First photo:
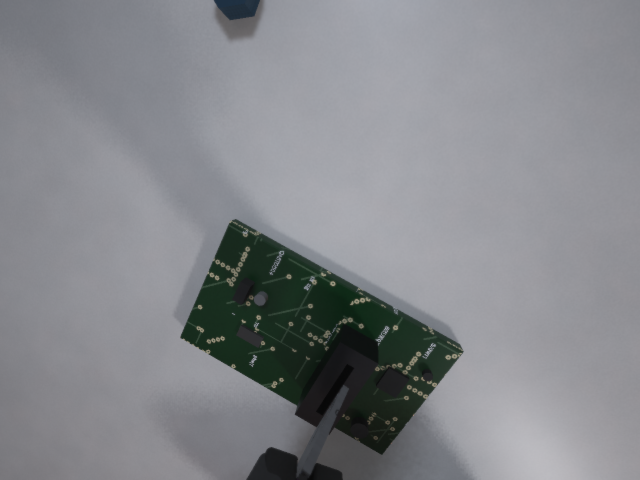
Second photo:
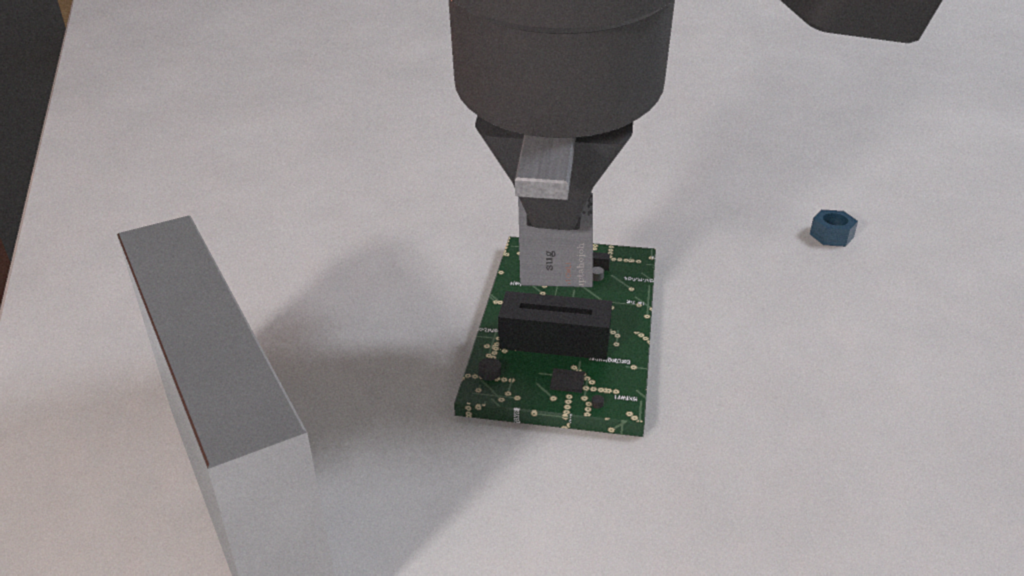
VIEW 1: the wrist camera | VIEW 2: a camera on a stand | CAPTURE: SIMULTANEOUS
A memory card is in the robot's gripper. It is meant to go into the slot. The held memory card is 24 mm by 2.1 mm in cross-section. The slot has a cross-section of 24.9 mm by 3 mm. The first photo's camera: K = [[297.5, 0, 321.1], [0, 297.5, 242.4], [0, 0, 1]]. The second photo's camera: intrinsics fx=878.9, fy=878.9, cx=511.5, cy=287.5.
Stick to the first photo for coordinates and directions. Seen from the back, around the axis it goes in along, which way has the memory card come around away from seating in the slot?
Counterclockwise
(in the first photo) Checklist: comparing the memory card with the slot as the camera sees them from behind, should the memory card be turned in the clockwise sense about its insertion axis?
Yes
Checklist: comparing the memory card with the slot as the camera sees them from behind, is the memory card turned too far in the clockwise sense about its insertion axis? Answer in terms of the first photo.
No
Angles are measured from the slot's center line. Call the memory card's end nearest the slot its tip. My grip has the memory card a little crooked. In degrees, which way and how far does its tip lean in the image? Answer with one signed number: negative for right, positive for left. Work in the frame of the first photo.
-12°
